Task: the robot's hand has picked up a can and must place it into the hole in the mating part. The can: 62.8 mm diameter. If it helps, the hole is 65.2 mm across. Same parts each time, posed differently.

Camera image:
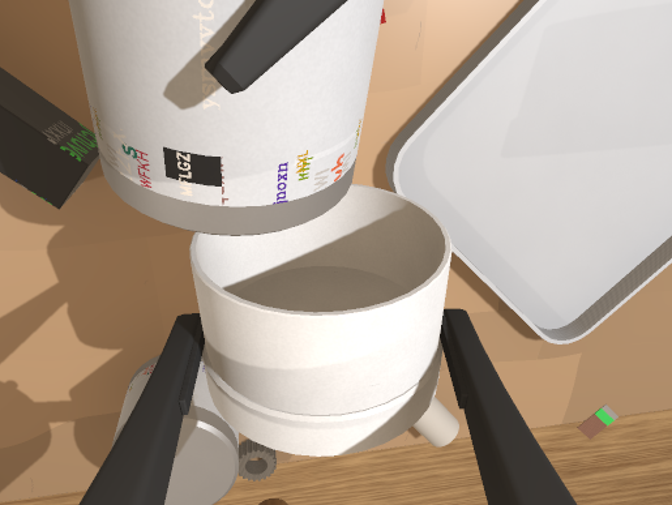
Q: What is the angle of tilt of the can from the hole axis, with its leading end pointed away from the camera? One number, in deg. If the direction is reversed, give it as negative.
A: 10

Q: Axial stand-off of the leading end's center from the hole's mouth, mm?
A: 17.4 mm

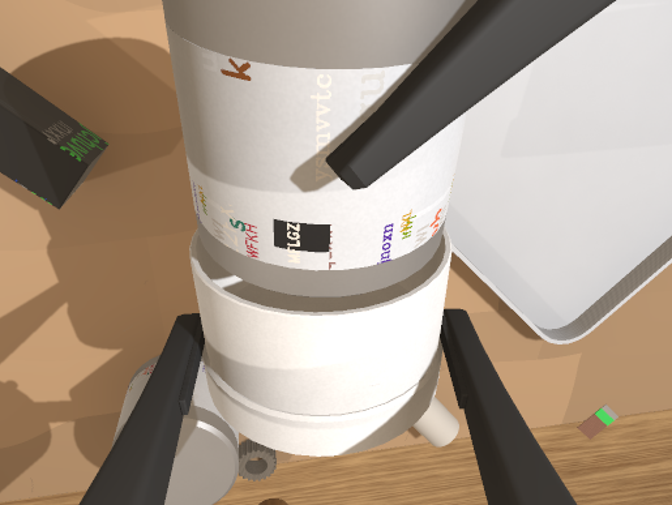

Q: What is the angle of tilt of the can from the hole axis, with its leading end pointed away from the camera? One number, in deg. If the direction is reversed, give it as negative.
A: 6

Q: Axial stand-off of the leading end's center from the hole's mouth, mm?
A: 3.9 mm

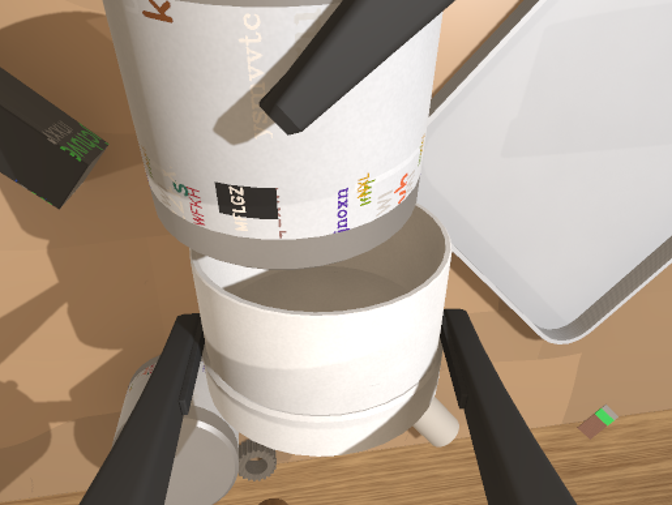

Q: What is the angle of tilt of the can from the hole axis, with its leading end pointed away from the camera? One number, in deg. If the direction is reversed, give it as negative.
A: 8

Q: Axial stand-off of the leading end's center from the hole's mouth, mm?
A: 15.0 mm

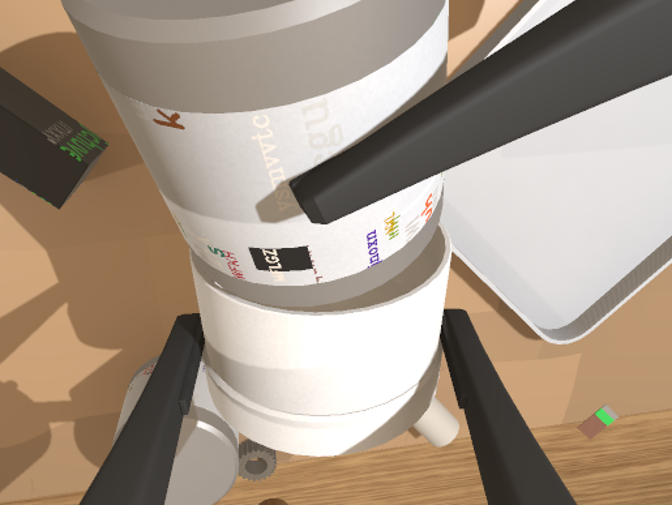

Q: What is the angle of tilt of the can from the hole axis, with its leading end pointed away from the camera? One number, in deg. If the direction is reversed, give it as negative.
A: 18

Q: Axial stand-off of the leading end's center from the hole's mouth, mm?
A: 10.9 mm

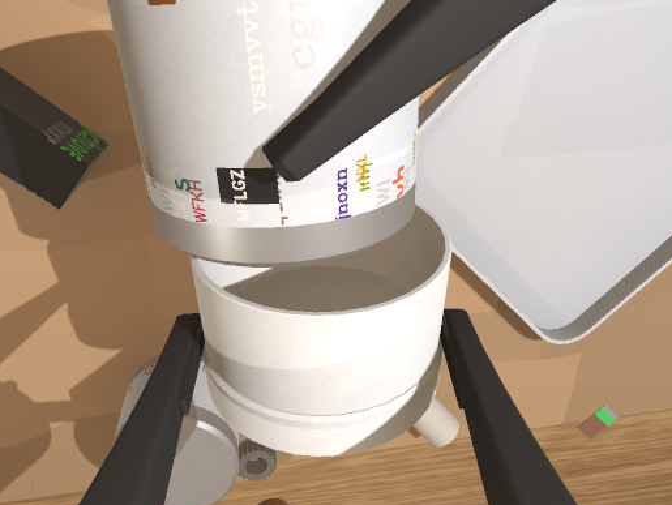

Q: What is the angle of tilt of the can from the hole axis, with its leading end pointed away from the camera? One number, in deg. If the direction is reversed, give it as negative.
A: -6

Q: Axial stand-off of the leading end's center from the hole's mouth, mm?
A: 9.3 mm
